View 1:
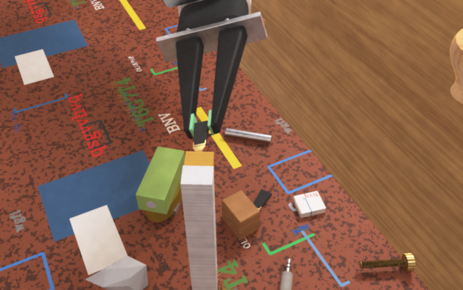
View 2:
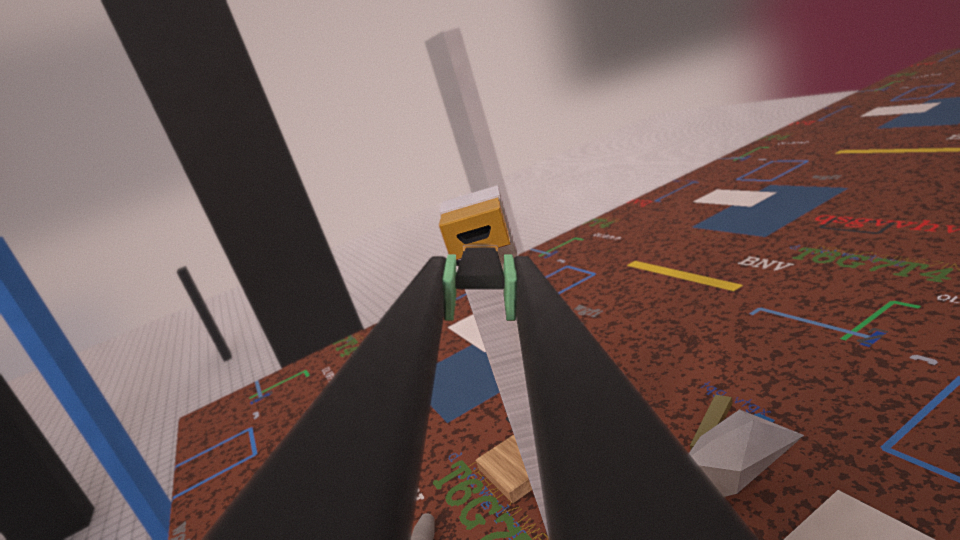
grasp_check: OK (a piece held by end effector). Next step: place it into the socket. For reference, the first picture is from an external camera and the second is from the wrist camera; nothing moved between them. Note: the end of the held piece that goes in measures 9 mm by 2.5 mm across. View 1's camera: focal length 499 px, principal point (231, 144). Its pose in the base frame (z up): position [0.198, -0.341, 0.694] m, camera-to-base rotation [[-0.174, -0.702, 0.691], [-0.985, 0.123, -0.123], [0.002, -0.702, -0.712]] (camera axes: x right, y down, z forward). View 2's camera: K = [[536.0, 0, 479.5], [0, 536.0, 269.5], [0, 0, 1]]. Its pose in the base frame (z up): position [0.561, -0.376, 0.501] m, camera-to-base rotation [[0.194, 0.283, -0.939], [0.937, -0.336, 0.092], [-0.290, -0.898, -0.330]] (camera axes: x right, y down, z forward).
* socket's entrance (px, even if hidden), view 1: (200, 157)
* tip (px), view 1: (199, 151)
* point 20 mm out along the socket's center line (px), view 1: (202, 135)
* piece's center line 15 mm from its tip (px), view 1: (200, 134)
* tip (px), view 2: (480, 246)
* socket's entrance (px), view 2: (474, 235)
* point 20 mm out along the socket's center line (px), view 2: (474, 258)
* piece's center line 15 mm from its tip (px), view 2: (480, 264)
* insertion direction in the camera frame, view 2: [0.00, -0.34, 0.94]
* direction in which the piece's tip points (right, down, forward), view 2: [0.01, -0.35, 0.94]
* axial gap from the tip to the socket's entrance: 6.8 mm
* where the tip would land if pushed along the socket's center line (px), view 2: (480, 238)
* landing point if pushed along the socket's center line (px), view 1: (198, 158)
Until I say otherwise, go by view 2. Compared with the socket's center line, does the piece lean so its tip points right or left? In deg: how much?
0 degrees
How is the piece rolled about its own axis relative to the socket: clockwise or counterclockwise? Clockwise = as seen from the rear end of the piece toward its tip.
clockwise
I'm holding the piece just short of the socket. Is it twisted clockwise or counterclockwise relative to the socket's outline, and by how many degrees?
Clockwise, 17 degrees.
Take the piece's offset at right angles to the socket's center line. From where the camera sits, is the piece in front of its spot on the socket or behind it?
behind
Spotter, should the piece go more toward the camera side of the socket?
Yes
